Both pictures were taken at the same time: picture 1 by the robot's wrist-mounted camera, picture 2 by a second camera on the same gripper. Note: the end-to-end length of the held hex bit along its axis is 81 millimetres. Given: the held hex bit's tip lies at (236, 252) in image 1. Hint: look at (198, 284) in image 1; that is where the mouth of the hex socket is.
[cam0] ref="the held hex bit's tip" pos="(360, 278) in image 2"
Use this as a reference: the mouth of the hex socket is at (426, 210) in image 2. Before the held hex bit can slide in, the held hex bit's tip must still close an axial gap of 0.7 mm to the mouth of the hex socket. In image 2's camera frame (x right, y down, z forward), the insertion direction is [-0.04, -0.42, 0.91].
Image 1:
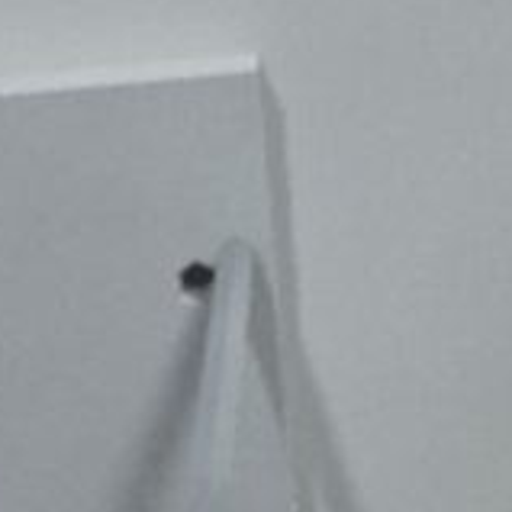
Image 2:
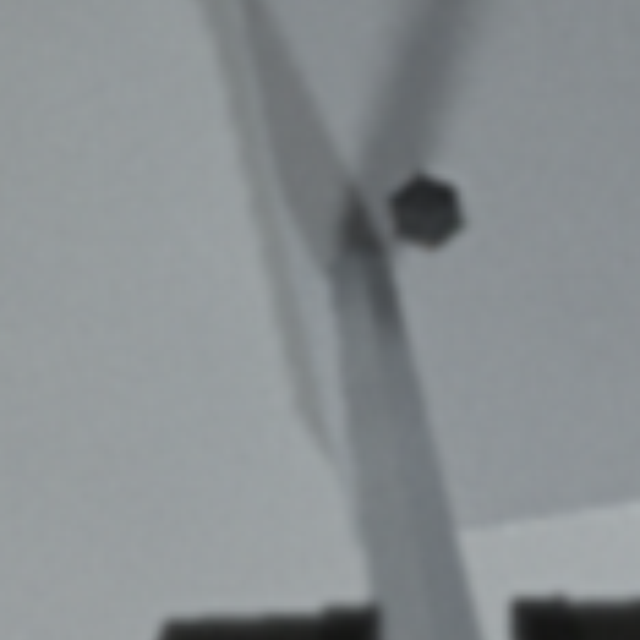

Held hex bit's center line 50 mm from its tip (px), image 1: (210, 491)
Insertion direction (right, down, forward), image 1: [-0.01, -0.52, 0.85]
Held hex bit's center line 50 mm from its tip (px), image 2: (407, 535)
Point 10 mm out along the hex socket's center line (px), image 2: (431, 268)
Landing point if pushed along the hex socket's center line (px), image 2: (360, 274)
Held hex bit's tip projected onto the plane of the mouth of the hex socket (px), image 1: (236, 251)
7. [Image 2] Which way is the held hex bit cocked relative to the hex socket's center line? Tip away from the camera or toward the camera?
Away
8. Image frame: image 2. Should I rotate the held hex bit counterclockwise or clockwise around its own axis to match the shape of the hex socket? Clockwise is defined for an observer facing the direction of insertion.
Counterclockwise
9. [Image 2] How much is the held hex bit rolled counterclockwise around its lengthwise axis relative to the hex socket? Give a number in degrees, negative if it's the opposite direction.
-7.7
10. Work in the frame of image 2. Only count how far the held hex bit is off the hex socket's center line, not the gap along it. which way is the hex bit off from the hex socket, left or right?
left
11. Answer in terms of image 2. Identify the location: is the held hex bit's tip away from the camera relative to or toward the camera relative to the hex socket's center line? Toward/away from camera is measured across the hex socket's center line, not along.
Away
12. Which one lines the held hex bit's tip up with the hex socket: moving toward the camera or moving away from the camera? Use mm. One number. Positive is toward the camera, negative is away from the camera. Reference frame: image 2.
+4.3
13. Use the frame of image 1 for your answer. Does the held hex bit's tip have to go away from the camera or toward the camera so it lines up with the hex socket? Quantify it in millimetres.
Away, 4.4 mm
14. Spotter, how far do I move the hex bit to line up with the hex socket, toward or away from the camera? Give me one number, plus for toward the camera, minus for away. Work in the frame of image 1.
-4.4 mm
